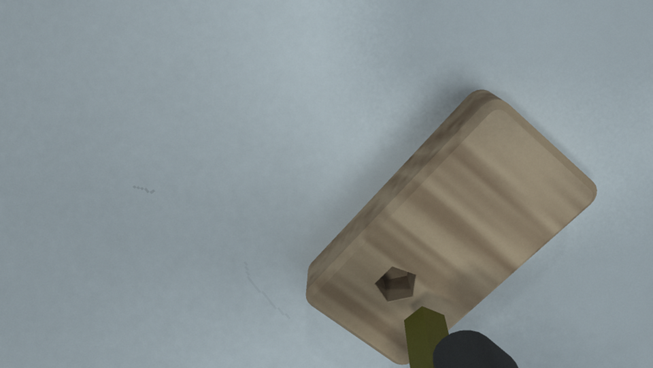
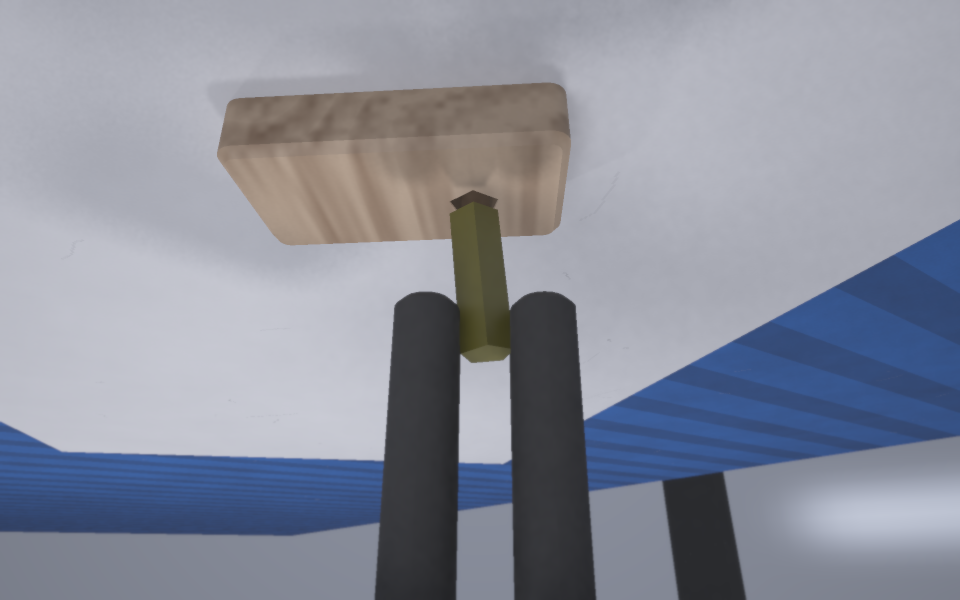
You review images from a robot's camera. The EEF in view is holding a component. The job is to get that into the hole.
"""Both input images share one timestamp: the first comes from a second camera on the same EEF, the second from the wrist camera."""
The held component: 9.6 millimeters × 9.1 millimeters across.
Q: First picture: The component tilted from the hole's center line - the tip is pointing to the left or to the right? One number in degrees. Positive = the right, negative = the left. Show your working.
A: Tip at (424, 322)
10 mm back along its center line: (430, 353)
If it were straight, that would be at (432, 351)
The difference has a component of 2.7 px to the left
At about 4.58 px/mm, that's 2.7 / 4.58 = 0.6 mm
Its back end leans asin(0.6 / 10) = 3° that way, so its tip points to the right
So: 3
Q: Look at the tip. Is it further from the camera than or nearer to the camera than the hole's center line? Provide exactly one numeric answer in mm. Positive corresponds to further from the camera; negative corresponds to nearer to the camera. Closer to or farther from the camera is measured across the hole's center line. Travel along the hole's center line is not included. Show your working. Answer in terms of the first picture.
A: The first picture: tip at (424, 322), hole at (396, 285)
The second picture: tip at (473, 215), hole at (474, 205)
Let g be the gap along the axis, d the offset away from the first picture's camera, and s the offset to the right in the first picture
s ≈ 4.4 mm
In the first picture it looks 9.8 mm out along the axis: 0.56 g + 0.83 d - 0.03 s = 9.8
In the second picture it looks 2.1 mm out along the axis: 0.83 g - 0.47 d - 0.3 s = 2.1
Solving: g = 7.9 mm, d = 6.6 mm
So: 6.6
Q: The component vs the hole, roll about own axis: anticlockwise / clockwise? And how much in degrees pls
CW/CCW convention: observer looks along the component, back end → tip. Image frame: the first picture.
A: clockwise, 3°
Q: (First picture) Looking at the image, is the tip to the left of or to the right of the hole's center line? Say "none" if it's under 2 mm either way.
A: right
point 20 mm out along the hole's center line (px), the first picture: (408, 338)
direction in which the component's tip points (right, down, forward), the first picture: [0.06, -0.42, 0.91]
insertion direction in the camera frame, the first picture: [0.01, -0.37, 0.93]
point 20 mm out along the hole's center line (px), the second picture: (475, 288)
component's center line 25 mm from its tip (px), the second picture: (485, 332)
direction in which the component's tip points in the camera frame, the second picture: [-0.09, -0.91, 0.41]
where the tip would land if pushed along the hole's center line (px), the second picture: (473, 183)
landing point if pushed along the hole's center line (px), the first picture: (419, 303)
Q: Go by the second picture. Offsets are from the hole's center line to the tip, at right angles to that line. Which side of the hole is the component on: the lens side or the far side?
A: the lens side
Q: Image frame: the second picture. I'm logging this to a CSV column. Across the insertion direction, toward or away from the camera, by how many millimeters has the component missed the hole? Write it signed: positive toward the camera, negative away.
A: 8.0
